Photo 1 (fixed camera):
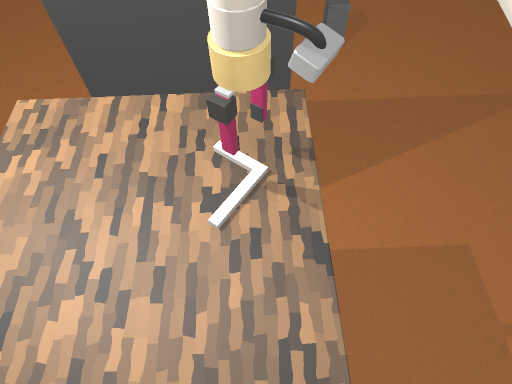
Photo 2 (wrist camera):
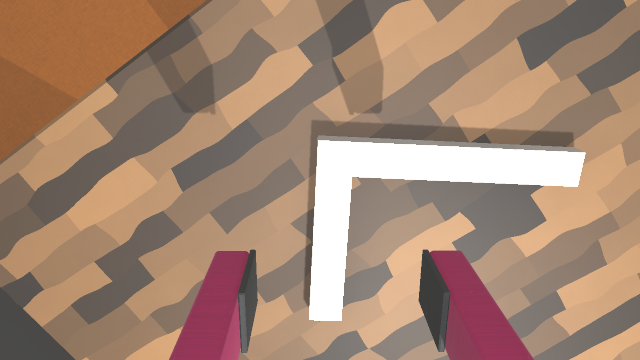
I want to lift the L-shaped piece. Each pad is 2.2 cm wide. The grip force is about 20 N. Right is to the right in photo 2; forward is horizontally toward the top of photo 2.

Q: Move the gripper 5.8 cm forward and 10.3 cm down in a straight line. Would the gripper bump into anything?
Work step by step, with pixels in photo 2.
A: Path of the gripper's tip: (338, 275) to (330, 90)
Height above the table: 8.1 cm to -2.2 cm
After 8.1 cm, a finger hits the L-shaped piece at (395, 143).
Answer: Yes
